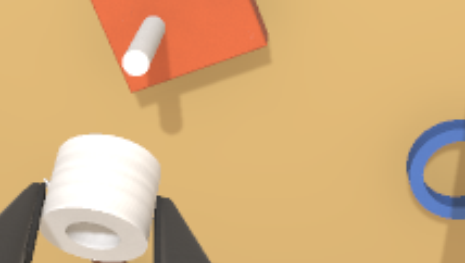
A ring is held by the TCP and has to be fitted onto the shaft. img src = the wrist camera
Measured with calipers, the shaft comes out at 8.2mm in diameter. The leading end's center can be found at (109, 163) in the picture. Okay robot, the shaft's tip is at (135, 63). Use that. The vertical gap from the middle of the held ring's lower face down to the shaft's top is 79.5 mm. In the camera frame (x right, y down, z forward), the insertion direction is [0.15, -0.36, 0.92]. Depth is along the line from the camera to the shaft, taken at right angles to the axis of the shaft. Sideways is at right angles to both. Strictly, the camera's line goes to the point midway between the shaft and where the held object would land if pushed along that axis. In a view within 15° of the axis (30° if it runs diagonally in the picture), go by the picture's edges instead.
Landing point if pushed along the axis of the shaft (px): (158, 53)
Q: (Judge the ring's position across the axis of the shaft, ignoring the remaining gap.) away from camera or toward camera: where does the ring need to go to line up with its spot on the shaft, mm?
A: away from camera, 5.9 mm
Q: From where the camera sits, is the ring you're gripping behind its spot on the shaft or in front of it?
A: In front
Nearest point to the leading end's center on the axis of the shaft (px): (78, 175)
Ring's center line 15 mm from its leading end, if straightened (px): (96, 194)
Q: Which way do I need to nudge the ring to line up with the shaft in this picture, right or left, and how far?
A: Left, 5.0 mm
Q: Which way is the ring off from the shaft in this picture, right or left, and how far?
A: Right, 5.0 mm
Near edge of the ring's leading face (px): (128, 139)
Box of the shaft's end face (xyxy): [122, 50, 149, 76]
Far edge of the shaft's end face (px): (130, 74)
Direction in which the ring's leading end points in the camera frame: [0.17, -0.80, 0.57]
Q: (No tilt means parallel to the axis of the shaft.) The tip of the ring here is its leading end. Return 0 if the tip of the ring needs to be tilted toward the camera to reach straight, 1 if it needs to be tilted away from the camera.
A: 1
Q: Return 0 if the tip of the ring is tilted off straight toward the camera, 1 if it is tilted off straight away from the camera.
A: 0
